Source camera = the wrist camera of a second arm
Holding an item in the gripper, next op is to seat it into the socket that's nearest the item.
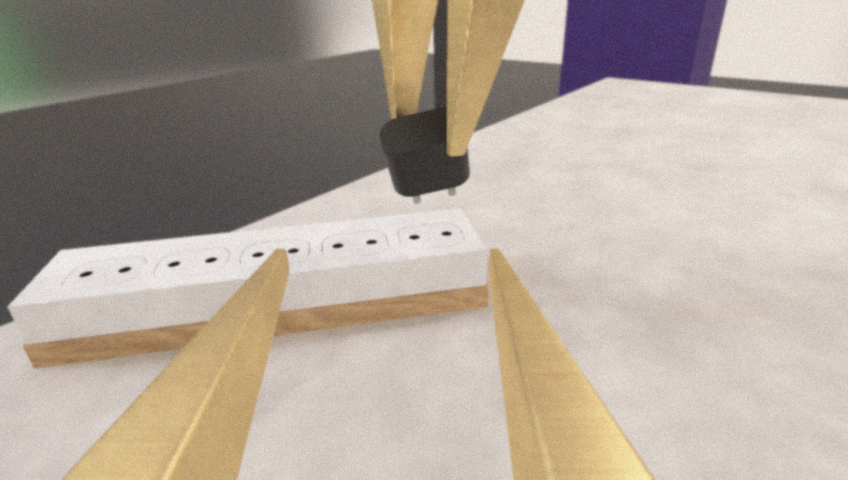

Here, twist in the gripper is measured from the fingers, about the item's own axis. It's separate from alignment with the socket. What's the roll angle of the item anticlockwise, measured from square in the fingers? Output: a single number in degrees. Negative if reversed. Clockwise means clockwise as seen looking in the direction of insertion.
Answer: -36
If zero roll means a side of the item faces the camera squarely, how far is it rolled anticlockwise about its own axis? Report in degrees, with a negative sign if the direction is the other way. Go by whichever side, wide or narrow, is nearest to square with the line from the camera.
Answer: 2
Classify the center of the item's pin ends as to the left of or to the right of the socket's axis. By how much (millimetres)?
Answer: 3 mm right
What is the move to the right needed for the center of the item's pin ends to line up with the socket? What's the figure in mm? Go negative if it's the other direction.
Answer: -3
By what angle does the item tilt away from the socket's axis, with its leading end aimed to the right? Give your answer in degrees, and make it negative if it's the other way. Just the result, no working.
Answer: 6
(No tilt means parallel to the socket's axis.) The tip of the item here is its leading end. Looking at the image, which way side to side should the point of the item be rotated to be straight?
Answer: Left
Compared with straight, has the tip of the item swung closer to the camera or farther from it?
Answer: farther
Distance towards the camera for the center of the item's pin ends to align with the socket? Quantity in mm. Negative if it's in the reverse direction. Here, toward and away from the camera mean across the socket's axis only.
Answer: -12
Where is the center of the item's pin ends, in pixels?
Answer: (434, 197)
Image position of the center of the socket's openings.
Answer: (430, 235)
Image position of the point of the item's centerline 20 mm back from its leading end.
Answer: (430, 172)
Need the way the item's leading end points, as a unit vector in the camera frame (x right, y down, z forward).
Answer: [0.13, 0.55, 0.83]
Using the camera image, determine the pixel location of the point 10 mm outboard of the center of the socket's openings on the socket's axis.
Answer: (430, 219)
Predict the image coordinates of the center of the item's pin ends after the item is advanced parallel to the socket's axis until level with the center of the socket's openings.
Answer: (435, 245)
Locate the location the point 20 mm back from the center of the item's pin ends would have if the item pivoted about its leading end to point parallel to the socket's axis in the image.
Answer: (434, 161)
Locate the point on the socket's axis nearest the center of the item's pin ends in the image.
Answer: (429, 189)
